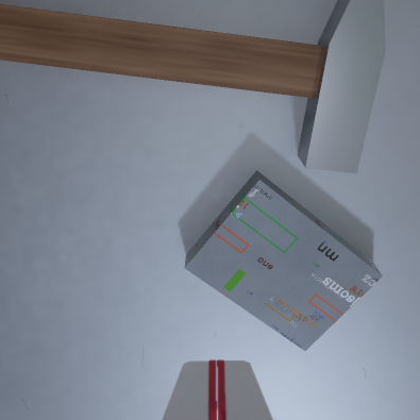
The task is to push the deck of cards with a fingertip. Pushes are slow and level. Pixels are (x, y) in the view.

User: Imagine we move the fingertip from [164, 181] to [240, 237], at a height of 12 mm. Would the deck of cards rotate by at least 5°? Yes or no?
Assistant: No
